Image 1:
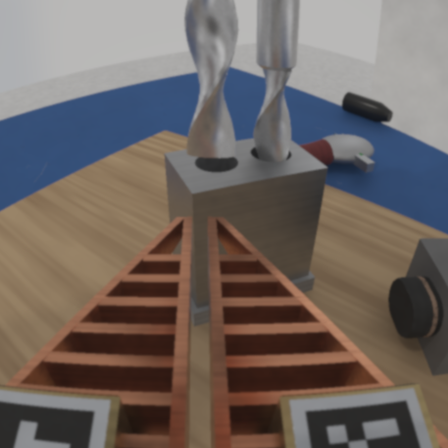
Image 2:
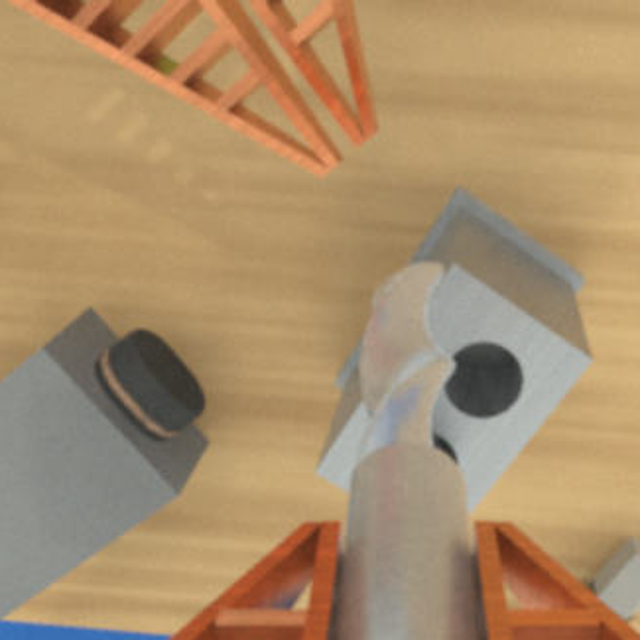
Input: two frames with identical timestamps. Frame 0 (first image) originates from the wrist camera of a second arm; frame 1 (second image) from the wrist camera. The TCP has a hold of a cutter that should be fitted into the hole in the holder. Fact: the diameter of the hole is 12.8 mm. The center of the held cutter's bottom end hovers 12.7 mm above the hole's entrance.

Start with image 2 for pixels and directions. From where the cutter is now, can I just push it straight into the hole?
No. Swing the cutter's rear end 4.4 deg to the left and 6.4 deg nearer to the camera, pivoting on its leading end. Move the cutter 12.6 mm to the right and 17.2 mm further from the camera. Then slide it straight in.
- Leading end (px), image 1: [211, 154]
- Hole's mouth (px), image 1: [216, 162]
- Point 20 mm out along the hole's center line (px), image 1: [216, 97]
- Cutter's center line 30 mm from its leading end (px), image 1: [211, 23]
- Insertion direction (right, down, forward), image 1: [0.02, 0.78, 0.62]
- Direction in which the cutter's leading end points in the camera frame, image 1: [0.01, 0.86, 0.51]
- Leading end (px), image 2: [407, 287]
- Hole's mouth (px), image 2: [483, 381]
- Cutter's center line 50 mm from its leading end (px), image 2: [407, 488]
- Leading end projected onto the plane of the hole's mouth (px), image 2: [413, 263]
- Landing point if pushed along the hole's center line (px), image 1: [211, 200]
